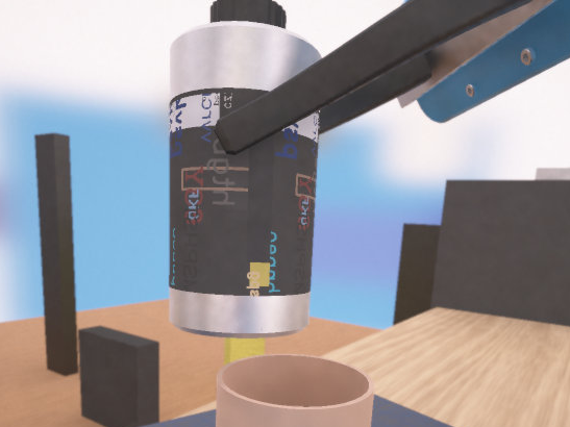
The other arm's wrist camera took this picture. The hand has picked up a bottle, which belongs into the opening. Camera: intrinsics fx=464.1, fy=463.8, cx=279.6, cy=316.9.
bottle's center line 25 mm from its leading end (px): (241, 255)
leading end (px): (239, 325)
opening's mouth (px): (295, 377)
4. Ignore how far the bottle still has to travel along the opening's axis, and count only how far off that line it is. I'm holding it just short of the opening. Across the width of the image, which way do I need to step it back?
To the right.
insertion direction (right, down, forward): [-0.05, 0.97, 0.22]
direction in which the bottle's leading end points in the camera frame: [-0.04, 0.99, 0.16]
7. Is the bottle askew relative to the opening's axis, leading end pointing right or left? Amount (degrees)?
0°
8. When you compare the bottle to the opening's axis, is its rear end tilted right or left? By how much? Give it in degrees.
0°
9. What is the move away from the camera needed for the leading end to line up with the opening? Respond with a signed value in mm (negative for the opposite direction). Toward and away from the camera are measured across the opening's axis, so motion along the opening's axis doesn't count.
-9
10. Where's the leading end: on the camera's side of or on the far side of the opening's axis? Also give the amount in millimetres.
far side, 9 mm
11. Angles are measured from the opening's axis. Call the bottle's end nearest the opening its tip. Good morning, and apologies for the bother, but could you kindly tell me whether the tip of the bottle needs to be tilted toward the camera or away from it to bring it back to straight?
Away
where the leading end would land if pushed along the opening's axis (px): (238, 366)
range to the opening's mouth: 16.4 cm
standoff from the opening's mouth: 16 mm
